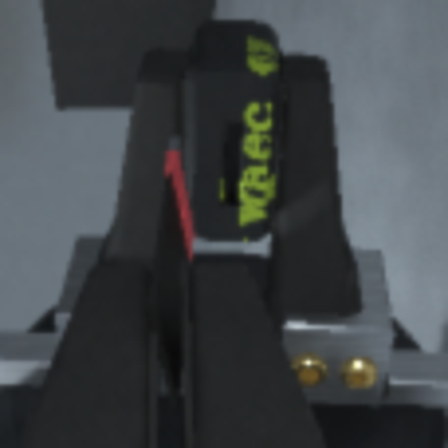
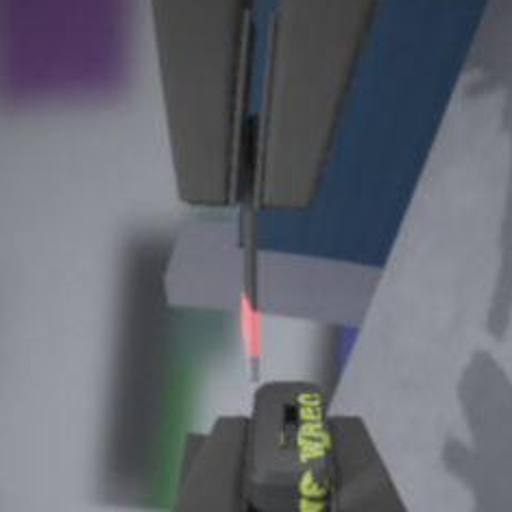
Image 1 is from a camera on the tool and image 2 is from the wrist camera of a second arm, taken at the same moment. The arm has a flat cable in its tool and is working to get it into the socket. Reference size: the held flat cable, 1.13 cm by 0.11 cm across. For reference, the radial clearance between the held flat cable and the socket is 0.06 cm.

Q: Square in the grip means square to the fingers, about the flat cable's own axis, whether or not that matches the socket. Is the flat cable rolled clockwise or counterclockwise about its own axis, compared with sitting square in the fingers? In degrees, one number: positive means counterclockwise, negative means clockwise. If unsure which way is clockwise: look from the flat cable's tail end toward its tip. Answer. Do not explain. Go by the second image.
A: 10
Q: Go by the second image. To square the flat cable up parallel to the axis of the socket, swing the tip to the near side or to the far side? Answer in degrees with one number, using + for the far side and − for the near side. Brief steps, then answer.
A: If it were straight, the flat cable would be seen about 63° from end-on
It's seen about 67° from end-on
Its tail end leans 67 - 63 = 4° to the far side, so its tip points to the near side
Answer: 4
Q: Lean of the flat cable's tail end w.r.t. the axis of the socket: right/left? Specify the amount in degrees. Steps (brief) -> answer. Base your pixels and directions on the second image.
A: Tip at (250, 366)
30 mm back along its center line: (250, 157)
If it were straight, that would be at (243, 157)
The difference has a component of 6.2 px right
At about 7.98 px/mm, that's 6.2 / 7.98 = 0.8 mm
Its tail end leans asin(0.8 / 30) = 2° that way, so its tip points left
Answer: right, 2°
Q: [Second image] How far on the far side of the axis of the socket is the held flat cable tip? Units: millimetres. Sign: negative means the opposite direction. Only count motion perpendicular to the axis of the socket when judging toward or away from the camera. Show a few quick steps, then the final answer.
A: The second image: tip at (250, 366), socket at (291, 423)
The first image: tip at (183, 178), socket at (232, 165)
Let g be the gap along the axis, d the offset away from the second image's camera, and s the offset to the right in the second image
s ≈ -5.8 mm
In the second image it looks 8.5 mm out along the axis: 0.83 g + 0.55 d + 0.03 s = 8.5
In the first image it looks 1.8 mm out along the axis: 0.48 g - 0.87 d - 0.05 s = 1.8
Solving: g = 8.5 mm, d = 3.0 mm
Answer: 3.0
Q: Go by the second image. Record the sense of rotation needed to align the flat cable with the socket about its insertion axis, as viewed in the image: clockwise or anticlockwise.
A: clockwise
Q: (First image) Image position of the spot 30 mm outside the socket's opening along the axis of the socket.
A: (224, 306)
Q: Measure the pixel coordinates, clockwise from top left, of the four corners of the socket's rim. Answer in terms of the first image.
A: (225, 122), (243, 123), (239, 206), (222, 206)
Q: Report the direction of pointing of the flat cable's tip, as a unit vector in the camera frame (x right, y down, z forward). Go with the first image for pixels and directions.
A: [0.04, -0.61, 0.79]
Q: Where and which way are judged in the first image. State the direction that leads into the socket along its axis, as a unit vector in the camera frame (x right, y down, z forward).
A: [0.07, -0.66, 0.75]
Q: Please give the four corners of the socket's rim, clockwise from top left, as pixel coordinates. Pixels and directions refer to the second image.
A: (284, 402), (297, 402), (299, 448), (283, 448)
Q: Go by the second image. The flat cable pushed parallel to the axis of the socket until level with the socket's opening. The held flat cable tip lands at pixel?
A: (253, 414)
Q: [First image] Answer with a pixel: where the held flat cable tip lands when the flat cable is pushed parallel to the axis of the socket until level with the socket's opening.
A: (187, 146)
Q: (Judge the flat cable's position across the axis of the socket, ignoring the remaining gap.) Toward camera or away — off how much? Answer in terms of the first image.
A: 2.2 mm toward the camera.
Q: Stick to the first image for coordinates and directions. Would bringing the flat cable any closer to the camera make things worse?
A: Yes
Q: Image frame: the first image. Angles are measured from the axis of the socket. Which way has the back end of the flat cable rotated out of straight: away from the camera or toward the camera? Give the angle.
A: Toward the camera, 3°
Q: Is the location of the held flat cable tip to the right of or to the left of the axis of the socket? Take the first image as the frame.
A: left
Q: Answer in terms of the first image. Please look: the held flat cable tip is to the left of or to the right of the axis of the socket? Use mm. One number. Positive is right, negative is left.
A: -6.1
